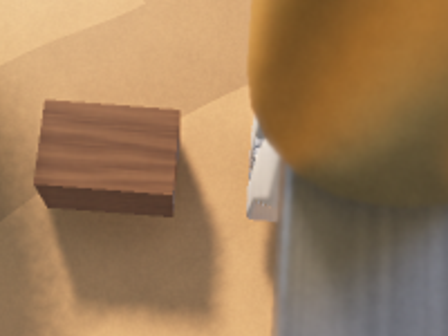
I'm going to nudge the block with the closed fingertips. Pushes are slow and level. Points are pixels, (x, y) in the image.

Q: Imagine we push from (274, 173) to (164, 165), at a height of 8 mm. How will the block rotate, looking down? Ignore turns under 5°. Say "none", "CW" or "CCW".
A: none
